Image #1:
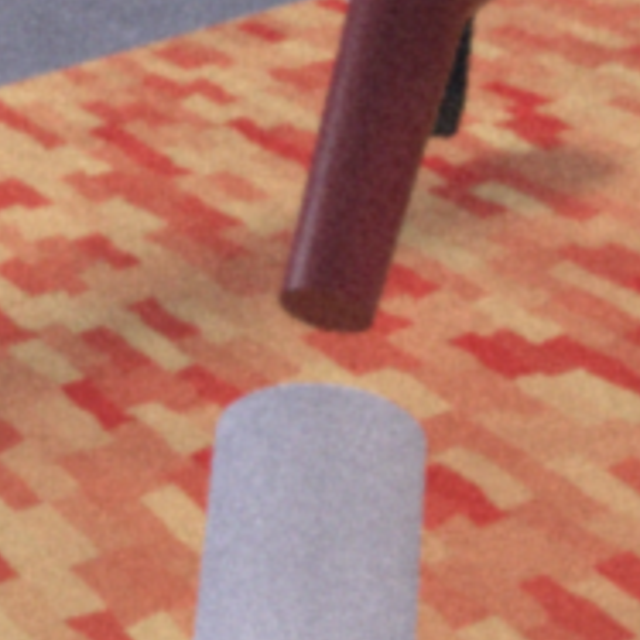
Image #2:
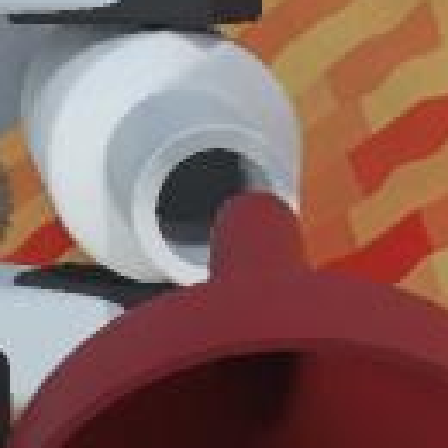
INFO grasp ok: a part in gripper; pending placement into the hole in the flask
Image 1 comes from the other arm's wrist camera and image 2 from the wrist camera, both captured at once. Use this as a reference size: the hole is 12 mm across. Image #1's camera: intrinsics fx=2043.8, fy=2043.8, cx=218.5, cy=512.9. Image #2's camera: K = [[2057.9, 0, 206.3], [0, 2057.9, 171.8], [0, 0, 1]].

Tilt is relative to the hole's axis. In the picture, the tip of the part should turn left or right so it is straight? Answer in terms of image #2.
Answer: left
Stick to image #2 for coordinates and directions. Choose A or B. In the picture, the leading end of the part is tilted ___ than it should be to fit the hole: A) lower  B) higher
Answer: B
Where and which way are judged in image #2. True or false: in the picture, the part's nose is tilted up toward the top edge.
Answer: True
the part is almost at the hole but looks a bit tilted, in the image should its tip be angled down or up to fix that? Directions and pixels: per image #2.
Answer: its tip should be angled down.
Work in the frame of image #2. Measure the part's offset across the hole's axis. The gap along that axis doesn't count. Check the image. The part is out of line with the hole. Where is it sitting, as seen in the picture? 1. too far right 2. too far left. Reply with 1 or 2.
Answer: 1
